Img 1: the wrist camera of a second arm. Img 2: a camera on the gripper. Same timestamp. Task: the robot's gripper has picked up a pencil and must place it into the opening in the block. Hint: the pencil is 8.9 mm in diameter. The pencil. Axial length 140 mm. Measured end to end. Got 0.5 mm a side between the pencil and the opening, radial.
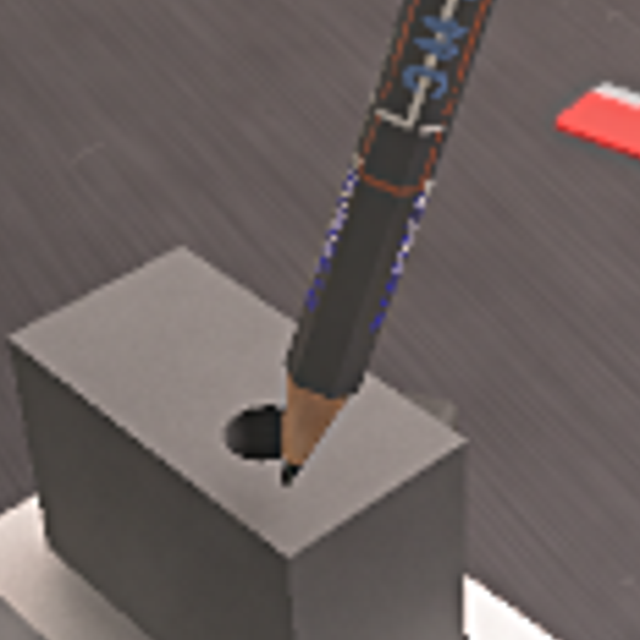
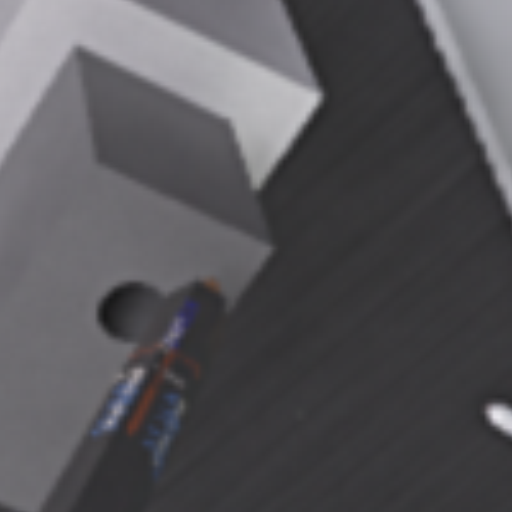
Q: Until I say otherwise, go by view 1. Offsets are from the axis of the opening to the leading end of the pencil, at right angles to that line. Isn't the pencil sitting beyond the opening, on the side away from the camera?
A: No

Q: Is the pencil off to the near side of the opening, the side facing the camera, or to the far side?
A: near

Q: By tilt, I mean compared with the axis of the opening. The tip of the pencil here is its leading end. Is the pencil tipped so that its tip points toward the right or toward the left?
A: Its tip points toward the left.

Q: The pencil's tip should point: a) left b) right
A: b

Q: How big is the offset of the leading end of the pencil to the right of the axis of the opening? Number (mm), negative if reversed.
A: 2

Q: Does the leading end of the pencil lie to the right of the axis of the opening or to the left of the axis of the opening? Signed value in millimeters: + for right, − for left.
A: 2

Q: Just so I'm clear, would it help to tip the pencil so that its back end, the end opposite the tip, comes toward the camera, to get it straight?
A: Yes

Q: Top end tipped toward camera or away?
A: away
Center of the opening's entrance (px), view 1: (264, 432)
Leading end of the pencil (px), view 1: (286, 483)
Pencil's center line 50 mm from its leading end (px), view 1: (420, 84)
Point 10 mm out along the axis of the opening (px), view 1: (259, 368)
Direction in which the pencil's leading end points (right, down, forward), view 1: [-0.31, 0.86, 0.40]
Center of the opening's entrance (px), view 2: (133, 312)
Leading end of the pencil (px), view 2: (214, 280)
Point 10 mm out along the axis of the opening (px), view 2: (140, 353)
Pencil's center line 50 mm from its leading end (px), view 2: (145, 412)
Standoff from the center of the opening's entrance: 3 mm
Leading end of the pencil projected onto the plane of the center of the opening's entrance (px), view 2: (211, 269)
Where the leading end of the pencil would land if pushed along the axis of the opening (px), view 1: (287, 502)
